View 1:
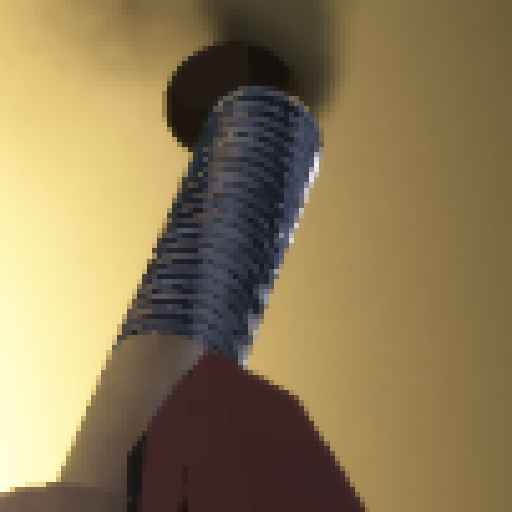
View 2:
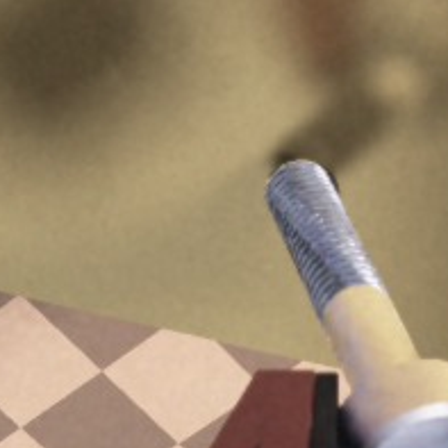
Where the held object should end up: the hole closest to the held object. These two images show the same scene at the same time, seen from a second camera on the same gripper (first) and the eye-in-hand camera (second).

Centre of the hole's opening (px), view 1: [232, 104]
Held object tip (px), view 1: [266, 133]
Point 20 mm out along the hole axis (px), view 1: [251, 301]
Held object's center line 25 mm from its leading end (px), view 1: [130, 477]
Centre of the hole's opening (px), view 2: [302, 193]
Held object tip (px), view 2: [296, 187]
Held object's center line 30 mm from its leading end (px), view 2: [400, 406]
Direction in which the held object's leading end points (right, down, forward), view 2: [-0.31, -0.60, 0.73]
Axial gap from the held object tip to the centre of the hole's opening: 2.0 mm
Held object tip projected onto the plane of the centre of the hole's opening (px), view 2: [297, 176]
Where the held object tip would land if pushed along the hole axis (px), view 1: [264, 115]
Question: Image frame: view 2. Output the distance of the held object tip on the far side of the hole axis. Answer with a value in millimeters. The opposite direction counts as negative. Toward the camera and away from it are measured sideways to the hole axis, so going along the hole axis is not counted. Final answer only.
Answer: -1.6
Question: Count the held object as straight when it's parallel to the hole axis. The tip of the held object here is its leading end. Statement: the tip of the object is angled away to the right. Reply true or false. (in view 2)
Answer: false
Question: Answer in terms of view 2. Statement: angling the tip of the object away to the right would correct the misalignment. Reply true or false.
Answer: true
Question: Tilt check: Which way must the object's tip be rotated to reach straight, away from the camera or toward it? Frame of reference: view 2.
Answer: The tip must be rotated 4.5° away from the camera.
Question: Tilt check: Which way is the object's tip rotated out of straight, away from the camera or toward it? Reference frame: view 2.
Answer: The tip is rotated 4.5° toward the camera.
